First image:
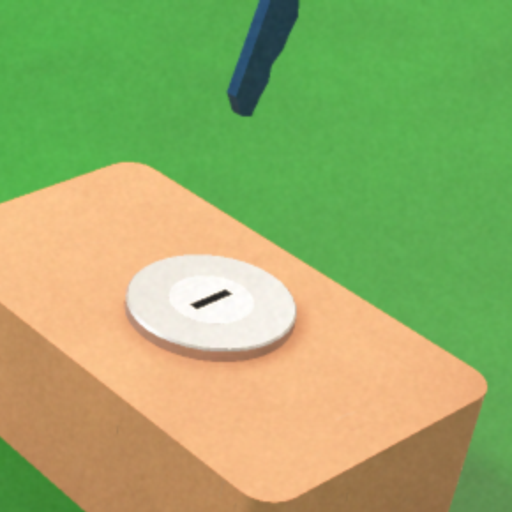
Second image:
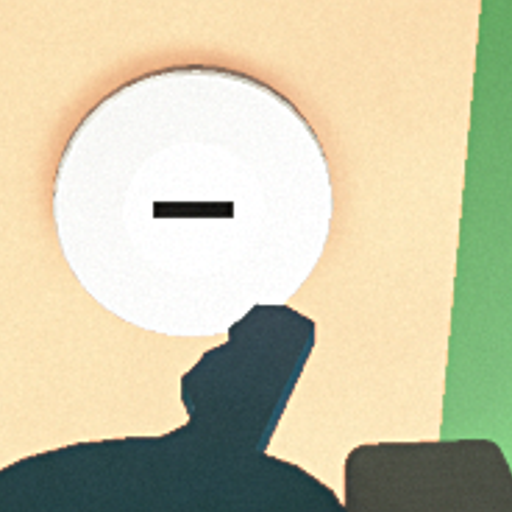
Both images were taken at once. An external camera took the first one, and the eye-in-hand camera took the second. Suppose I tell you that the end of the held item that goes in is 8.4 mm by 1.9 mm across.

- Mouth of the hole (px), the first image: [211, 299]
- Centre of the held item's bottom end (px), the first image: [241, 113]
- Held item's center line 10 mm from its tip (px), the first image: [265, 49]
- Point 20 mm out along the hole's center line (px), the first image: [227, 196]
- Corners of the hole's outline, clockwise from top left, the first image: [188, 304], [225, 288], [233, 294], [196, 310]
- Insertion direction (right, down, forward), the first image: [-0.04, 0.78, 0.63]
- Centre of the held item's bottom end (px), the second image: [271, 314]
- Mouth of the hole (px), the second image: [193, 209]
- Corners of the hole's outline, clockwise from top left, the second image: [151, 200], [235, 200], [234, 219], [151, 219]
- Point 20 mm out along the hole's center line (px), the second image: [203, 283]
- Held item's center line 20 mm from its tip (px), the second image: [214, 419]
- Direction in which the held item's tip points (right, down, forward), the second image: [0.28, -0.39, 0.88]
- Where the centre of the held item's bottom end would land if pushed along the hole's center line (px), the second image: [239, 168]
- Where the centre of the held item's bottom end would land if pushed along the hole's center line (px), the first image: [209, 320]
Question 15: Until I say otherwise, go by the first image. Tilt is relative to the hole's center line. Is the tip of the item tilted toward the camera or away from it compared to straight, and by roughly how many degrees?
Toward the camera, 12°
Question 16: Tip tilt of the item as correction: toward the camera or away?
As correction, the tip should be tilted 12° away from the camera.
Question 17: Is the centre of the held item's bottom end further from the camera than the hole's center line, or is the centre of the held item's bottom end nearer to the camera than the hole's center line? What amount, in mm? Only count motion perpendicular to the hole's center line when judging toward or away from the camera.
Nearer, 6 mm
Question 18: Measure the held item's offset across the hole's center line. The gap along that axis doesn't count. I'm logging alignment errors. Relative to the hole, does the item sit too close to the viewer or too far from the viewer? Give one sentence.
It sits too close to the viewer.
